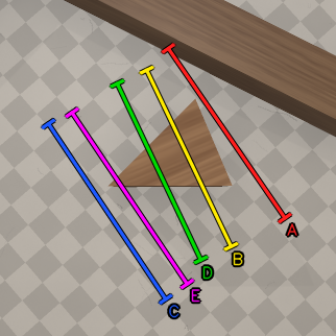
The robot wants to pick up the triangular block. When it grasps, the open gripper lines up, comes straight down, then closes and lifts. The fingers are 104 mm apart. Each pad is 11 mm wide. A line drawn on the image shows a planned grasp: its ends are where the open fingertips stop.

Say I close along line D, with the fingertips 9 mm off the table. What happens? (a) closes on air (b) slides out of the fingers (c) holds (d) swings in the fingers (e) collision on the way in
c
